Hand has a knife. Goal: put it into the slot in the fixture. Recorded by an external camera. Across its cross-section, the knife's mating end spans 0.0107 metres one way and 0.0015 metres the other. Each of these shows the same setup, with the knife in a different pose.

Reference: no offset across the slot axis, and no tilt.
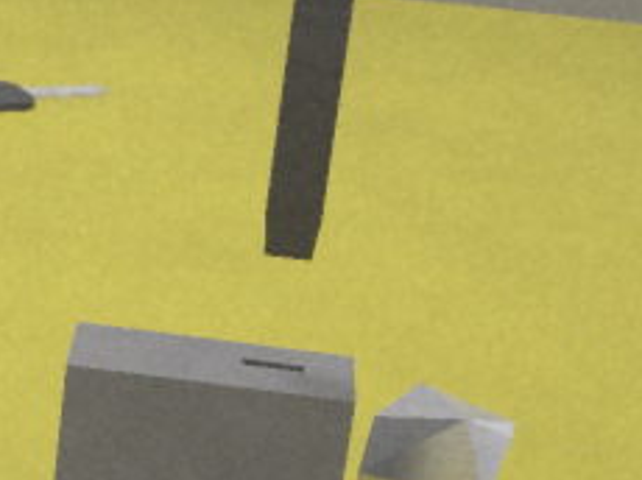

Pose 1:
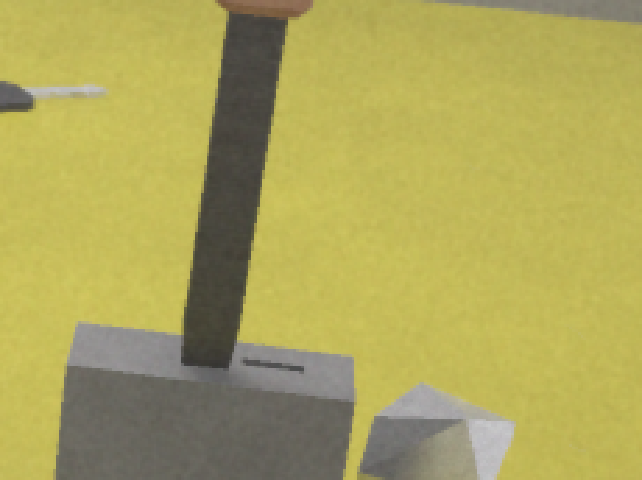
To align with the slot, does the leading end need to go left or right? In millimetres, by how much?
12.7 mm right
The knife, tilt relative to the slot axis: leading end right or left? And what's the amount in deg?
1° left
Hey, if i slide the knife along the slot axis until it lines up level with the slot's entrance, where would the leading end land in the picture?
[204, 368]
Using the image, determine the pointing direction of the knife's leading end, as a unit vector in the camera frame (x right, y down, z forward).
[-0.12, 0.93, 0.36]

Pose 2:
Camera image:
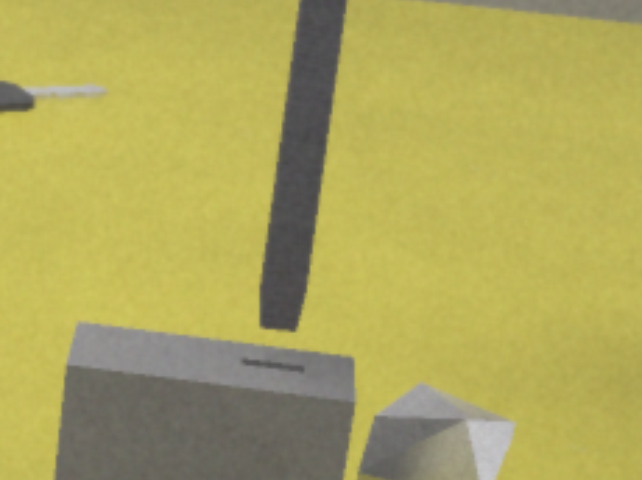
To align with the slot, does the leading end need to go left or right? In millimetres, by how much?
0.0 mm
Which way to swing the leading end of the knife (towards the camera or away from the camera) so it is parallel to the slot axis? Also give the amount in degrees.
19° away
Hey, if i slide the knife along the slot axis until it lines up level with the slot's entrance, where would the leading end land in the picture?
[274, 354]
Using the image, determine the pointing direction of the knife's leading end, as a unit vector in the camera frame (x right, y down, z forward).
[-0.14, 0.99, 0.02]

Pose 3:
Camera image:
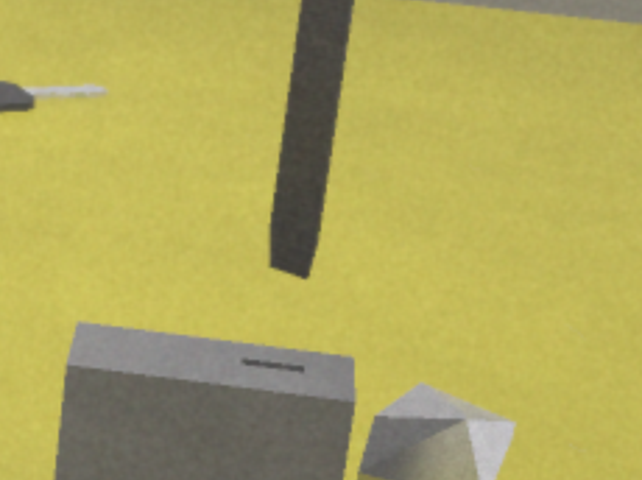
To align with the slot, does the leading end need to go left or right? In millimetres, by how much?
0.5 mm left
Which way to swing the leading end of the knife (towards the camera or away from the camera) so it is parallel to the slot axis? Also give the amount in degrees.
0°
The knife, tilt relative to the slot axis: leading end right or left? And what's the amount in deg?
0°
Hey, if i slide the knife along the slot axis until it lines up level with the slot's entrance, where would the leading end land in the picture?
[281, 321]
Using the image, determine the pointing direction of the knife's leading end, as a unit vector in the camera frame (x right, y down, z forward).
[-0.10, 0.93, 0.36]

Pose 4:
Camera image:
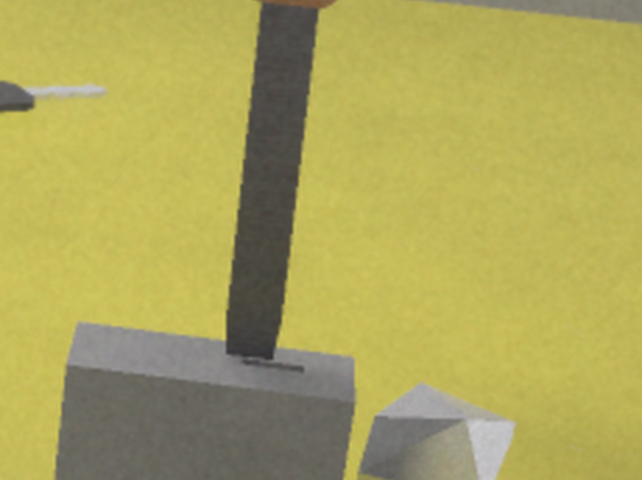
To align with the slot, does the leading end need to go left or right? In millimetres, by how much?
4.6 mm right
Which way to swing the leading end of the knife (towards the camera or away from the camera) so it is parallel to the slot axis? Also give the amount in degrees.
2° away
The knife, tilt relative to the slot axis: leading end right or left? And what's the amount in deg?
1° right
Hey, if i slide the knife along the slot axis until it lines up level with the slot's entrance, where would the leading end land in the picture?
[249, 359]
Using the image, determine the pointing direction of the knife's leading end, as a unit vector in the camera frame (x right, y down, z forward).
[-0.08, 0.94, 0.32]

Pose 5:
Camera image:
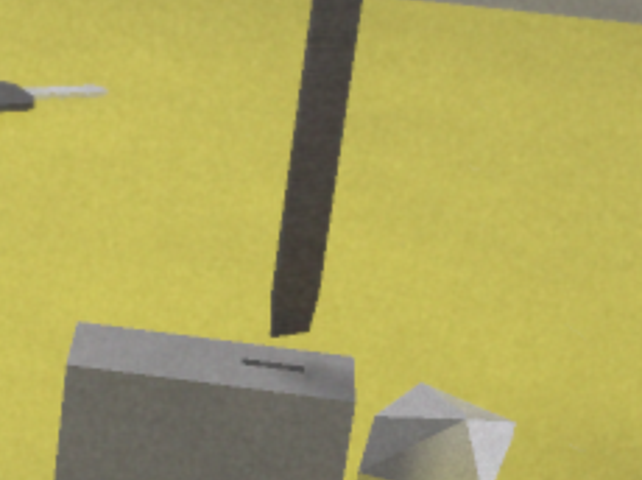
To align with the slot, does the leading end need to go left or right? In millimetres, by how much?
2.4 mm left
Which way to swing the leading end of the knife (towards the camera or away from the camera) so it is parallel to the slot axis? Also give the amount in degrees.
0°
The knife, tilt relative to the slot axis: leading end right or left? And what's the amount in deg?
0°
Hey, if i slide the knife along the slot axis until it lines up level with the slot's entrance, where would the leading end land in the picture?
[285, 362]
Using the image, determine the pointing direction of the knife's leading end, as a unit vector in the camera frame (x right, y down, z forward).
[-0.10, 0.93, 0.36]

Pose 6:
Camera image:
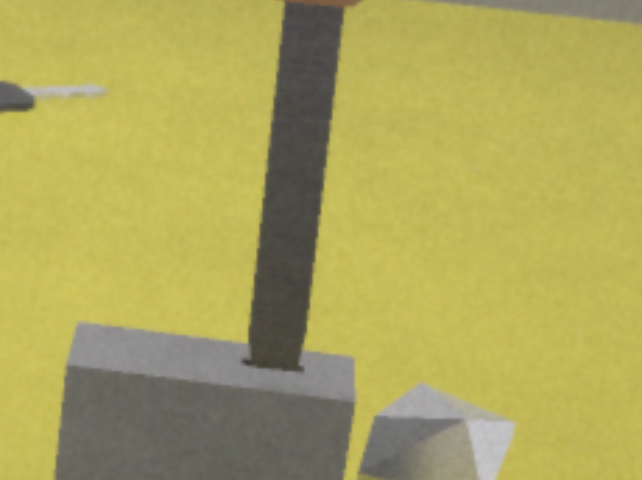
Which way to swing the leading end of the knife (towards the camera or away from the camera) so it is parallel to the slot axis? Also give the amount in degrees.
3° away
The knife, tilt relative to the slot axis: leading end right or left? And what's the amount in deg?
1° right
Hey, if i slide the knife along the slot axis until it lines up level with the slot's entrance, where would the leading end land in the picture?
[270, 386]
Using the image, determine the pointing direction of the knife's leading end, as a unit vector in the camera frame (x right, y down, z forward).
[-0.08, 0.95, 0.30]

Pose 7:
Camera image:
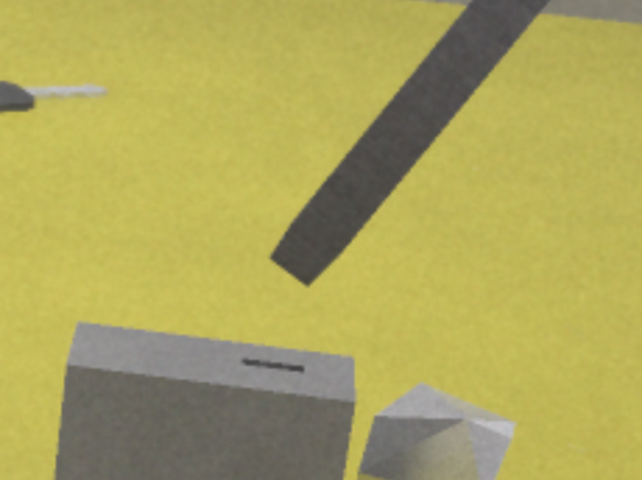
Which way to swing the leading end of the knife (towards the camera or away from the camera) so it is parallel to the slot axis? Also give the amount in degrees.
7° away
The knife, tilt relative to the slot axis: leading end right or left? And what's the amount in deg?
31° left
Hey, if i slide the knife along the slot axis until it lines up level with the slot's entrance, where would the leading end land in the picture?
[272, 385]
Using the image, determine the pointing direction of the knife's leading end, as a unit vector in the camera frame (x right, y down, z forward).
[-0.60, 0.76, 0.25]
